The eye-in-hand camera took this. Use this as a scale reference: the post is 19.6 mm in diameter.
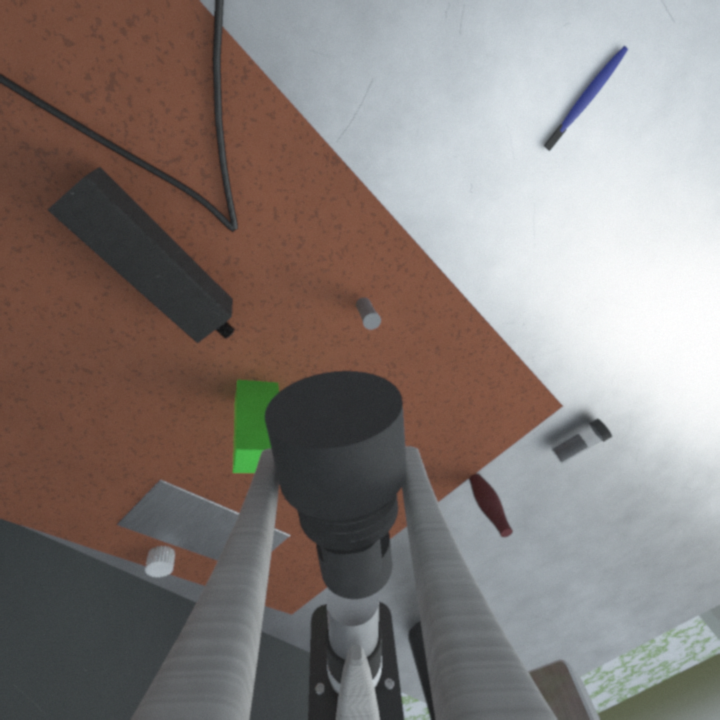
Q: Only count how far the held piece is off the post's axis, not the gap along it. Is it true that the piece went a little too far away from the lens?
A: No
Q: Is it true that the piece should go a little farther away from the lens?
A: Yes
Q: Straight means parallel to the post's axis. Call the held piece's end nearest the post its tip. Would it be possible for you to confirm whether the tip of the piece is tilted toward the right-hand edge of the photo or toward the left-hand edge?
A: It is tilted toward the right-hand edge.
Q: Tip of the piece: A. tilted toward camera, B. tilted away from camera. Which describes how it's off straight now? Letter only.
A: A
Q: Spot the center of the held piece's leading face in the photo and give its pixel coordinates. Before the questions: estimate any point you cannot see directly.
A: (356, 566)
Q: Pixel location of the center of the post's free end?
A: (352, 599)
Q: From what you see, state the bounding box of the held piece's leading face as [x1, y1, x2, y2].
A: [321, 537, 392, 599]
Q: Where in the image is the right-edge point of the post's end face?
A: (378, 598)
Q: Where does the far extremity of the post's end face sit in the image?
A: (352, 574)
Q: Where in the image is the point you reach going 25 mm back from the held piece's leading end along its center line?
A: (349, 513)
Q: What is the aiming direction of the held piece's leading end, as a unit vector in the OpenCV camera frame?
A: [0.10, 0.89, 0.45]
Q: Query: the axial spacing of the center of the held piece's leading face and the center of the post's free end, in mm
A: 24.0
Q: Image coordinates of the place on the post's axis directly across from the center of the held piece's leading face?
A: (351, 559)
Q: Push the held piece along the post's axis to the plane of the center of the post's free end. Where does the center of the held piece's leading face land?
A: (357, 605)
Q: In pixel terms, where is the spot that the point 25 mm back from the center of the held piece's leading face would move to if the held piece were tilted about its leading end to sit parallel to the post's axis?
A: (355, 517)
